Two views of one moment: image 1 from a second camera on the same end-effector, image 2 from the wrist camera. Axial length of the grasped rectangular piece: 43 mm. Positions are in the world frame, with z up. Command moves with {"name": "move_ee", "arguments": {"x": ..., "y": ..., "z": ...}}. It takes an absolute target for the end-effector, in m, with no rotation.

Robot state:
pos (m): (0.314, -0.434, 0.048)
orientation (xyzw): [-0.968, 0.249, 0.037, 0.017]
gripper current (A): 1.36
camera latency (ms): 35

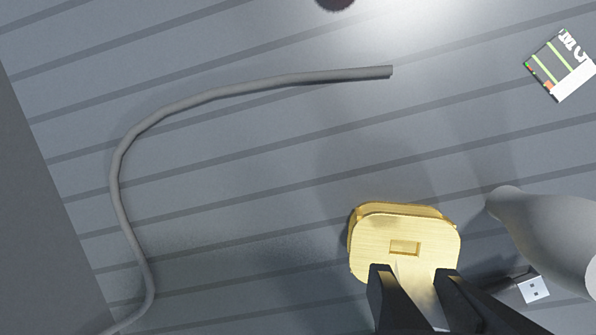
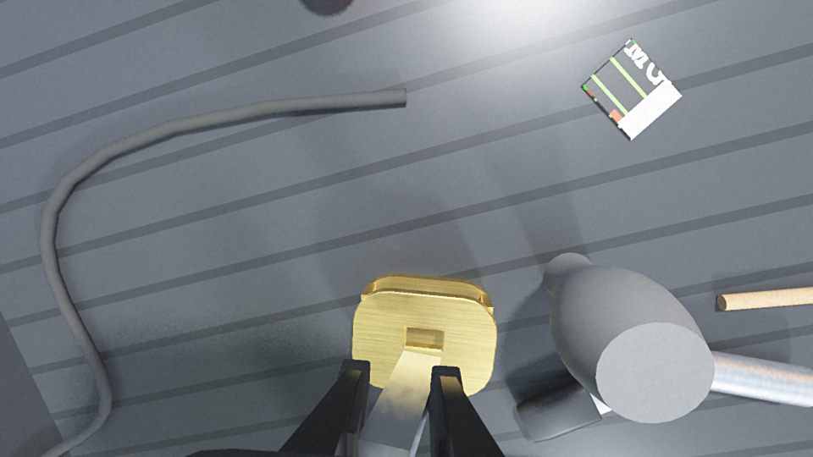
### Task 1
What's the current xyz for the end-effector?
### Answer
(0.314, -0.434, 0.048)
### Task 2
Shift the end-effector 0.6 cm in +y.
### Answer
{"name": "move_ee", "arguments": {"x": 0.314, "y": -0.428, "z": 0.048}}
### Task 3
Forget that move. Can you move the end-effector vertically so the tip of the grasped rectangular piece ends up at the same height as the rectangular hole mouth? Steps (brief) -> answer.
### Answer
Now at (0.314, -0.434, 0.048)
Move by (0.000, 0.000, -0.010)
x: 0.314 + 0.000 = 0.314
y: -0.434 + 0.000 = -0.434
z: 0.048 - 0.010 = 0.038
=> {"name": "move_ee", "arguments": {"x": 0.314, "y": -0.434, "z": 0.038}}
